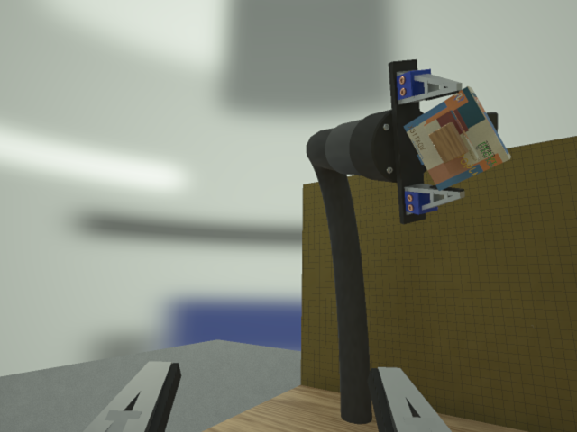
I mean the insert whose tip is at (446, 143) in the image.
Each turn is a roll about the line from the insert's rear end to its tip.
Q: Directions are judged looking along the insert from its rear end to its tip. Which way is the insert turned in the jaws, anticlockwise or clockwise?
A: Clockwise
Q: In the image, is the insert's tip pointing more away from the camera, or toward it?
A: Toward
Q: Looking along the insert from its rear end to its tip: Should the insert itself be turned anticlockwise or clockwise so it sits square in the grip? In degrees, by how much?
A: 24.4 degrees anticlockwise
